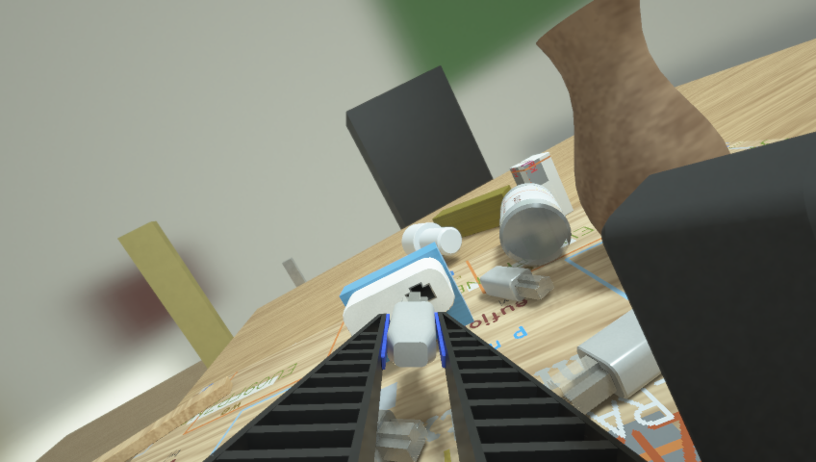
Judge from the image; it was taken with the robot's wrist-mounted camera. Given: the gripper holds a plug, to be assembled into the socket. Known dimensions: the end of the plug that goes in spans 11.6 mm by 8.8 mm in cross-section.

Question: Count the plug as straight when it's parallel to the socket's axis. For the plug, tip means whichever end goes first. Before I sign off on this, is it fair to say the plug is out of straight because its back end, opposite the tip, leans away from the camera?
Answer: No

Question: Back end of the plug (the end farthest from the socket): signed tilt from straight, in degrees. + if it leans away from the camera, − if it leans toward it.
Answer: -3°

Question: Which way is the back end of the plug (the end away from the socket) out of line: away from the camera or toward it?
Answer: Toward it

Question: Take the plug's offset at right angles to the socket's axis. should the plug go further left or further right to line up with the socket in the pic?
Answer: further right

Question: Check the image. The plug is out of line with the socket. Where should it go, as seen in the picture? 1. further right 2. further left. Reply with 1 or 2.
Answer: 1

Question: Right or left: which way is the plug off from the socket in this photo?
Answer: It's off to the left.

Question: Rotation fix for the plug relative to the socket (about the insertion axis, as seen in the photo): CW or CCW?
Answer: CCW

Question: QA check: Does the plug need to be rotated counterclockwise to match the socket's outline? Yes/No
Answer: Yes

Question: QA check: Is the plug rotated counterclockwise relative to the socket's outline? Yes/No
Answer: No

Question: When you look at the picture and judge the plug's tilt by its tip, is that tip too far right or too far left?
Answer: The tip is too far right.
